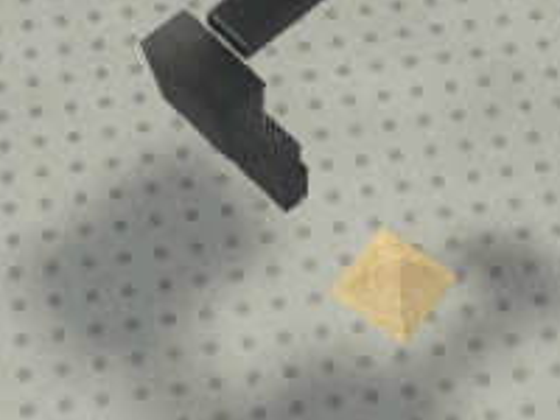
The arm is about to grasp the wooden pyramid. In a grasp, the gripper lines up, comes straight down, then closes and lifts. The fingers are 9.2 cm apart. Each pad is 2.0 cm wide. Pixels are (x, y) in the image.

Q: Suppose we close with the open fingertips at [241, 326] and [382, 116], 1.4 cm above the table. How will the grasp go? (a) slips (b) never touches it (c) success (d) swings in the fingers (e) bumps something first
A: b
